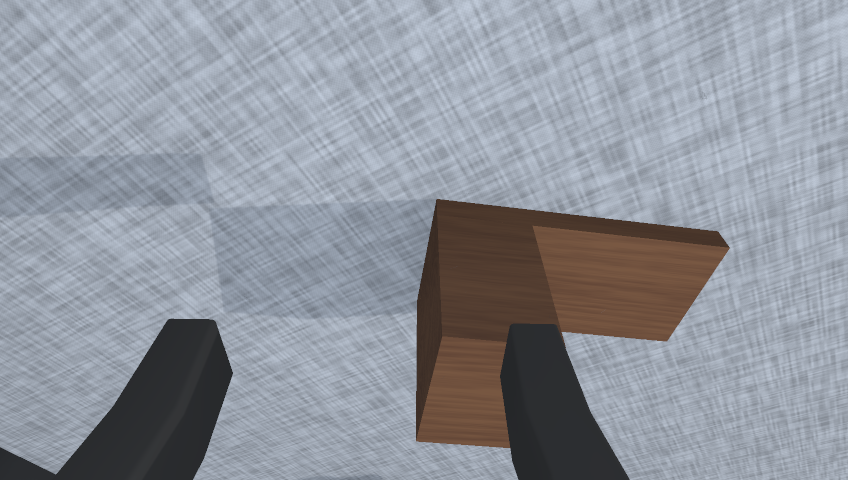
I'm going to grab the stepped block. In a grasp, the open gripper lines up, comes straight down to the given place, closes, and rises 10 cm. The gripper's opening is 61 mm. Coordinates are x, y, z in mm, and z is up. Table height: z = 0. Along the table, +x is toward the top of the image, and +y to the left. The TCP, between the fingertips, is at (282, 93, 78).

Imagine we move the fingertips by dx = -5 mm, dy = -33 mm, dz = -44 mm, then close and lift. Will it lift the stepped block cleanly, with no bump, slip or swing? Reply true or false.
false
